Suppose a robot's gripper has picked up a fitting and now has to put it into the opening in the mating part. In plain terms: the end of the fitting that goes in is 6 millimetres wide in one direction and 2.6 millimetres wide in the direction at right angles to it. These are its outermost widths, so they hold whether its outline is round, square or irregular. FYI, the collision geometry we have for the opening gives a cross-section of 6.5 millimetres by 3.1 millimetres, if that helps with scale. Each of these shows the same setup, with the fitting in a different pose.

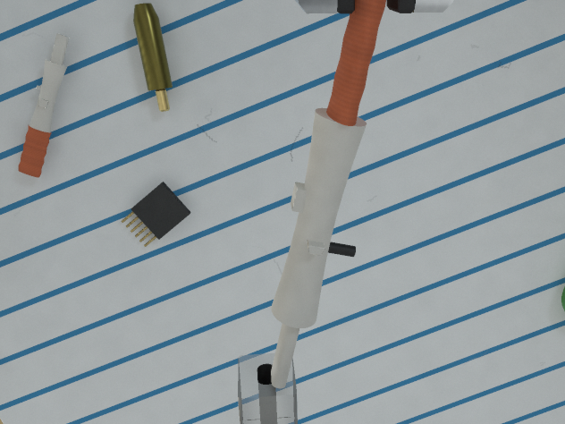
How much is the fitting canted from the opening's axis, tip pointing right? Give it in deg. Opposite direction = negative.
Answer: -13.4
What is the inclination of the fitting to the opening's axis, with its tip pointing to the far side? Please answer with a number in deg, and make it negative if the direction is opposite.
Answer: -0.4
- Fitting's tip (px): (278, 379)
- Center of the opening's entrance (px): (266, 373)
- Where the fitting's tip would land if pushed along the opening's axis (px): (278, 381)

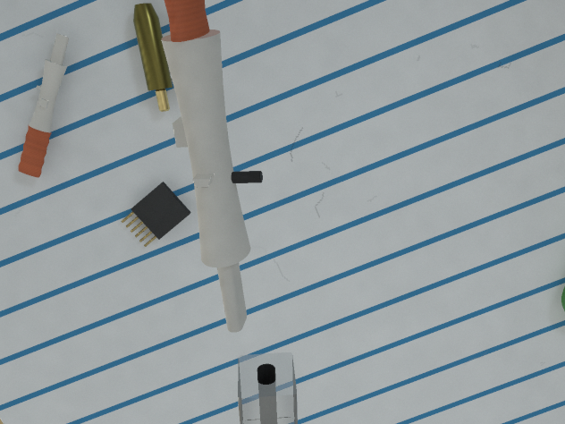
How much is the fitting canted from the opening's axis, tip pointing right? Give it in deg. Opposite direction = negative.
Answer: 4.3
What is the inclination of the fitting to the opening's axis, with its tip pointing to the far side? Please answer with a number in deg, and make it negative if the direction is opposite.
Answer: 1.8
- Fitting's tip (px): (237, 323)
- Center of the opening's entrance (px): (266, 373)
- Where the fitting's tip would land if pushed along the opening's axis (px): (241, 376)

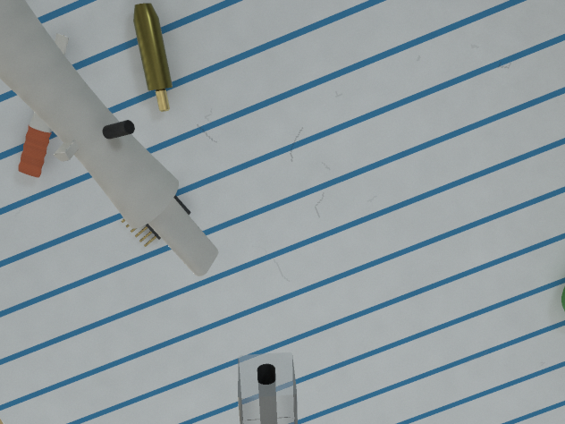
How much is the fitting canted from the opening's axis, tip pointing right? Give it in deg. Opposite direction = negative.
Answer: 30.0
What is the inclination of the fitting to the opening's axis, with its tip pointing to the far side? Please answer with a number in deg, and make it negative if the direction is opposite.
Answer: 12.8
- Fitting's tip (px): (207, 263)
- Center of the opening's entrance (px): (266, 373)
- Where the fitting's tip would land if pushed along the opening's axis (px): (218, 386)

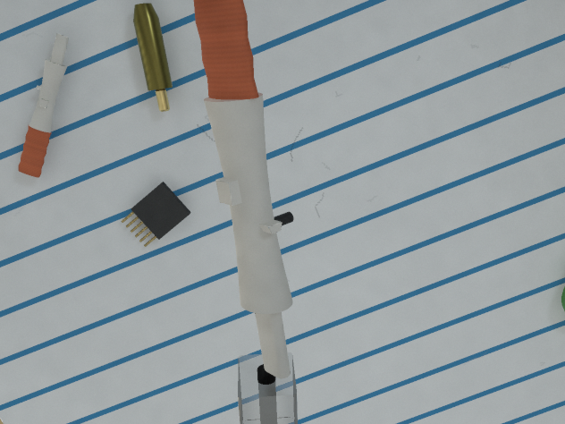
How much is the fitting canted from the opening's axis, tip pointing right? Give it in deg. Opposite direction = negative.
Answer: 5.9
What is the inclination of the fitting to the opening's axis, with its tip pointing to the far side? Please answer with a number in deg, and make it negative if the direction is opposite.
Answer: -3.3
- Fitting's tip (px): (277, 371)
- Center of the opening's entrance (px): (266, 373)
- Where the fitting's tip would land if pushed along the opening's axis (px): (278, 383)

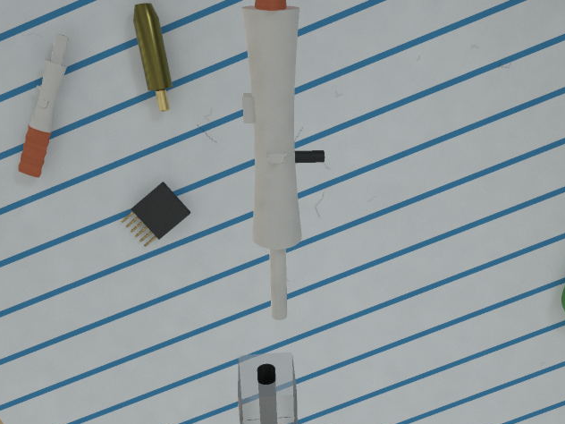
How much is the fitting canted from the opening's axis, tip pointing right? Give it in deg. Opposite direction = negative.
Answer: -0.5
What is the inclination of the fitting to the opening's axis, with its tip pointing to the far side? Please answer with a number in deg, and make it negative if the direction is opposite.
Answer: 0.0
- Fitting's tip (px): (279, 311)
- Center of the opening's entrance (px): (266, 373)
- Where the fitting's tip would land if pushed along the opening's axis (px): (281, 383)

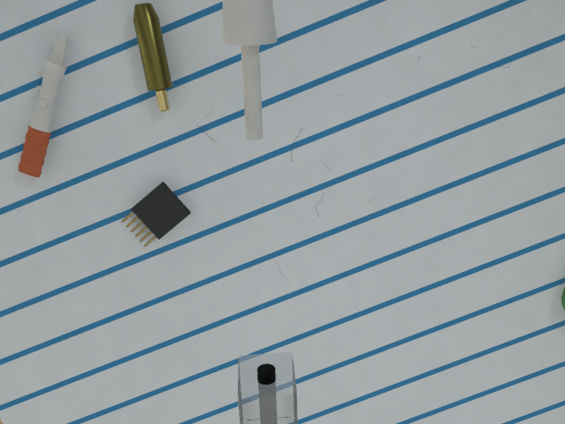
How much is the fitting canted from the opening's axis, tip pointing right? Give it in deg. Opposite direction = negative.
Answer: 0.0
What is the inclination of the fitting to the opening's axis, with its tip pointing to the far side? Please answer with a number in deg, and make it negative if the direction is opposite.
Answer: 0.0
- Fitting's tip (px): (254, 135)
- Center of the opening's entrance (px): (266, 373)
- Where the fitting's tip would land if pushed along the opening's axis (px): (266, 373)

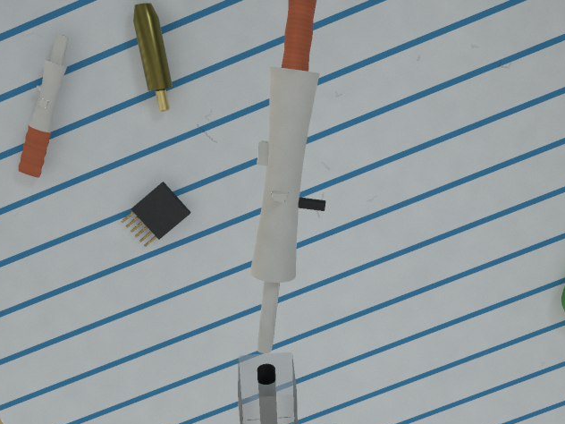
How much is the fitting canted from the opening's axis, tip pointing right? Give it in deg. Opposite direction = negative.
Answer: -8.4
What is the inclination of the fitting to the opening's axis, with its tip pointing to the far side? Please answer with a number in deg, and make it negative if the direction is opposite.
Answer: -9.1
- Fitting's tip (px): (265, 347)
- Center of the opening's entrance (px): (266, 373)
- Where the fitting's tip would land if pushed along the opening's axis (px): (266, 373)

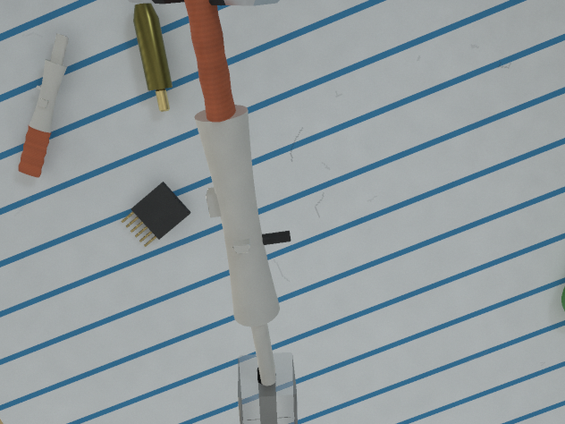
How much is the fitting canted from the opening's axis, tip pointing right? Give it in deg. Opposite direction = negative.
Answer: 6.1
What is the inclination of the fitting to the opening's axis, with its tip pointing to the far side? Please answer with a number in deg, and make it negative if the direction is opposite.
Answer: 0.3
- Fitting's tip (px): (268, 376)
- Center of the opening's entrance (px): (266, 373)
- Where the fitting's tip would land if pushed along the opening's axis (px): (268, 377)
